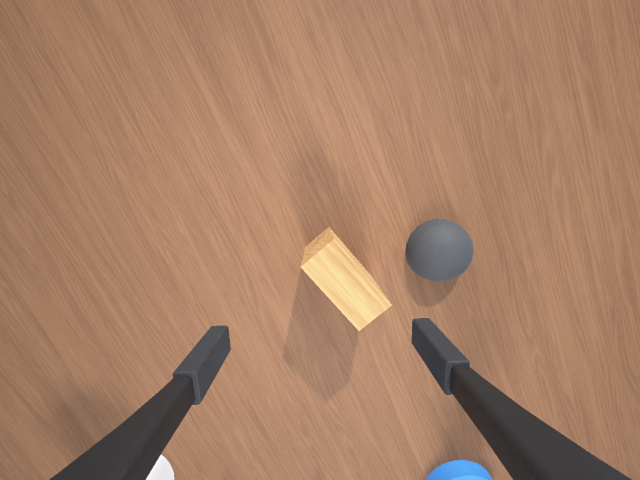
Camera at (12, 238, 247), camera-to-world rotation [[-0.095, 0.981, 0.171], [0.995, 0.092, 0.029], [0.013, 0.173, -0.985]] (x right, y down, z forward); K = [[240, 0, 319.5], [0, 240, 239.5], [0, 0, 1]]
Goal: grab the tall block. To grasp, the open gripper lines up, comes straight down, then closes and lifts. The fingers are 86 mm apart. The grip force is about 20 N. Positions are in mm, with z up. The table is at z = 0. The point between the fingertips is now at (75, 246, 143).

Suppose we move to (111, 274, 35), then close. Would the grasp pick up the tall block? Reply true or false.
false

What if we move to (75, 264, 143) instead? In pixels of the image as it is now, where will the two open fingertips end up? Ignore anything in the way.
(268, 341) and (448, 334)

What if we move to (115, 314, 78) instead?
(347, 343) and (457, 339)

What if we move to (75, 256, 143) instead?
(250, 339) and (431, 332)

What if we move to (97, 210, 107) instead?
(191, 332) and (328, 327)
